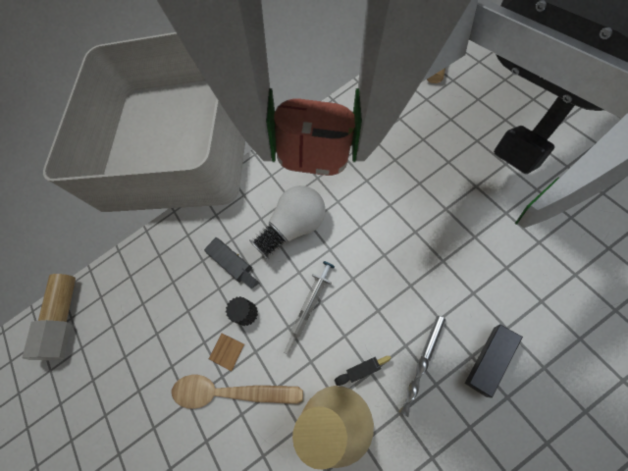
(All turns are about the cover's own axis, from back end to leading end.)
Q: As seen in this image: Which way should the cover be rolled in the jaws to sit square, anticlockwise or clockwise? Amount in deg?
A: anticlockwise, 7°
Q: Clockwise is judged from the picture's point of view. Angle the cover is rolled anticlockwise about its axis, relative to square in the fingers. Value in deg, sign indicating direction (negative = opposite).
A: -7
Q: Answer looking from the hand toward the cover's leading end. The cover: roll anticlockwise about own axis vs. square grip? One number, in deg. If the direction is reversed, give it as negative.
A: -7
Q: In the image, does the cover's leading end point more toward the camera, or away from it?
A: away
